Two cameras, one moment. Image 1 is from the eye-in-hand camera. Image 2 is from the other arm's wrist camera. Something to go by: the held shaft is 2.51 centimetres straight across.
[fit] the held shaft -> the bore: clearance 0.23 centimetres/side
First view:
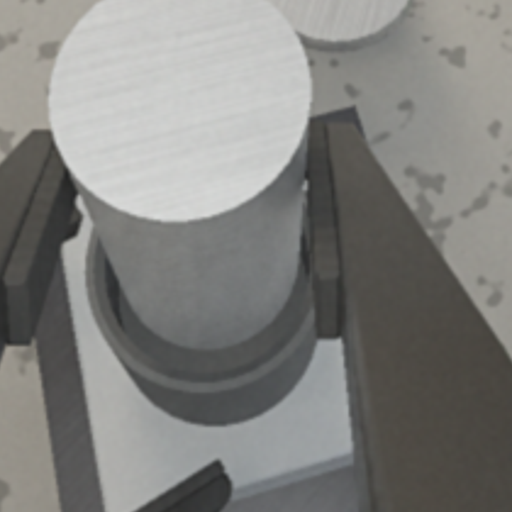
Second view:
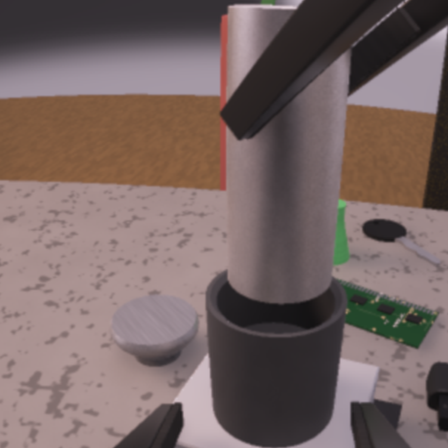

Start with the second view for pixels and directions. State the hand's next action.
It's lined up and straight, so guide it straight in.
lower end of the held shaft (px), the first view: (208, 254)
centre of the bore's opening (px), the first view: (206, 260)
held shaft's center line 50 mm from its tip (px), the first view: (187, 131)
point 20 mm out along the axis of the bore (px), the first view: (198, 222)
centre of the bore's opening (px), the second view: (276, 293)
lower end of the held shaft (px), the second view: (279, 274)
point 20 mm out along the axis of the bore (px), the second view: (279, 219)
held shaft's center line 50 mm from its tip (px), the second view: (288, 63)
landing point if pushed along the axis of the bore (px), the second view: (279, 293)
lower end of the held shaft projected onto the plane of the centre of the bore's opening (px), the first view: (210, 263)
